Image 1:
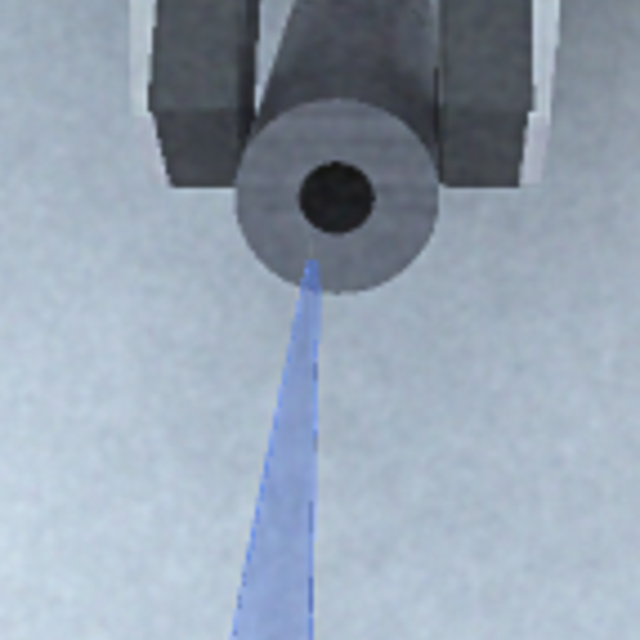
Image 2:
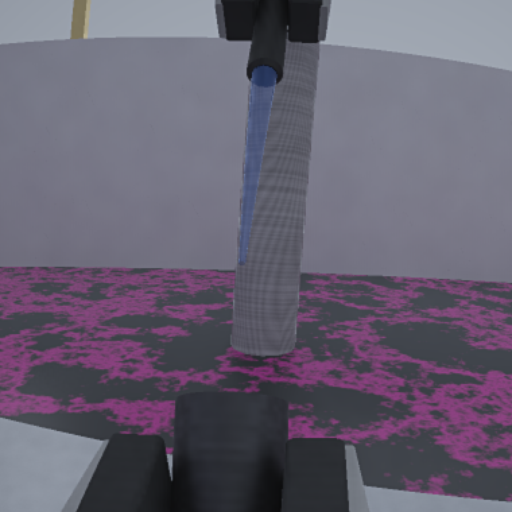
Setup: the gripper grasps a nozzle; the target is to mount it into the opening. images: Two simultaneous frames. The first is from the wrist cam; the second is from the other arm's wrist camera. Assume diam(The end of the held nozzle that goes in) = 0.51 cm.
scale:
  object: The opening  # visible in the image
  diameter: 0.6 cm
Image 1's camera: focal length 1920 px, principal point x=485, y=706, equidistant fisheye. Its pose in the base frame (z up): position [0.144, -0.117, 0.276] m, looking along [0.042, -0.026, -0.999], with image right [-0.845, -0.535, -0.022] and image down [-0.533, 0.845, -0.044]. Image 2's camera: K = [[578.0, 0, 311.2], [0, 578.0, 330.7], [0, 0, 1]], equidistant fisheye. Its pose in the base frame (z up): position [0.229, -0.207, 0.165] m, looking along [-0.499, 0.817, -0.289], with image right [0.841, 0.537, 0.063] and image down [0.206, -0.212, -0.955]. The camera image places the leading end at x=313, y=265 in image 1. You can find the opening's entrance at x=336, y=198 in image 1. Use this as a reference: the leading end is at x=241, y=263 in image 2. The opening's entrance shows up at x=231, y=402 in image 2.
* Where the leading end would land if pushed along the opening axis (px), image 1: x=327, y=181
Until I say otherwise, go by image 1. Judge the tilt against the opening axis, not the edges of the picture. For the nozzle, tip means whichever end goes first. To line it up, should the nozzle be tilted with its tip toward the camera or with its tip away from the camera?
Tilt it 12° with its tip away from the camera.
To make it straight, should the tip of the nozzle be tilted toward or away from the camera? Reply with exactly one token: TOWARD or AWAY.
AWAY
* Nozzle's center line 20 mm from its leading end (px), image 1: x=294, y=433
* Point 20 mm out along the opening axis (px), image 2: x=237, y=272
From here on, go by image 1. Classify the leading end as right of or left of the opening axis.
Left
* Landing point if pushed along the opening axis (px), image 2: x=235, y=400
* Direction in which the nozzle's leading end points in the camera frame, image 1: [-0.01, -0.69, 0.73]
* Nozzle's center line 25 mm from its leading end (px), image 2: x=254, y=149
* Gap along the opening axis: 21 mm
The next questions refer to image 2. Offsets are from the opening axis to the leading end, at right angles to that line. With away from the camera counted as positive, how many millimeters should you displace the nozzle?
2 mm
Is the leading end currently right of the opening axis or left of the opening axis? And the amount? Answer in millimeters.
Right, 1 mm
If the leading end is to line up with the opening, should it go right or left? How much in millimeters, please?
Left, 1 mm
